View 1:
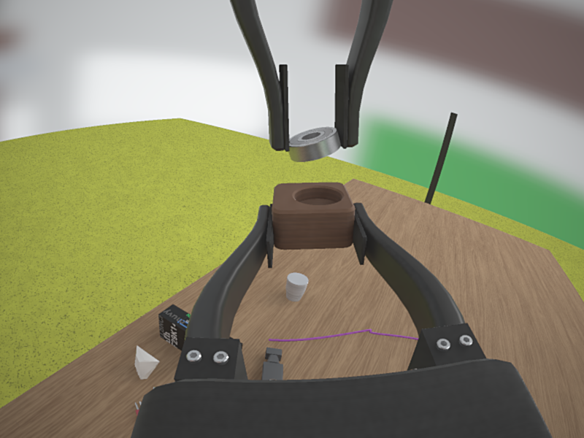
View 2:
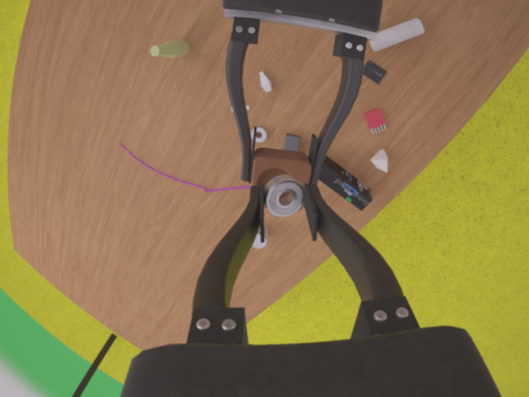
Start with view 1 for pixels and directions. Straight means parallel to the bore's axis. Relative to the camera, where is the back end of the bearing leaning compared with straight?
Toward the camera

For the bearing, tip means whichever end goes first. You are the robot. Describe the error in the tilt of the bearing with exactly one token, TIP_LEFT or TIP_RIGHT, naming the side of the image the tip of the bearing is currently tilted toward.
TIP_RIGHT

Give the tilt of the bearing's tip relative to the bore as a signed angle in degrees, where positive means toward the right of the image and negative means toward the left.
+15°

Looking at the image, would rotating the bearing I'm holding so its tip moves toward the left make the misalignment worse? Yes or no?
No

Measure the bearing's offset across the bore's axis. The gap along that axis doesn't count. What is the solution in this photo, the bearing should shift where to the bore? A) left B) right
B

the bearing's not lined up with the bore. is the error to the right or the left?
to the left

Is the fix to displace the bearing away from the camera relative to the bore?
Yes

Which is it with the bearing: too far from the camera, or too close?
Too close to the camera, 7.8 mm.

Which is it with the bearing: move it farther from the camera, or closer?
Move it farther from the camera, 7.8 mm.
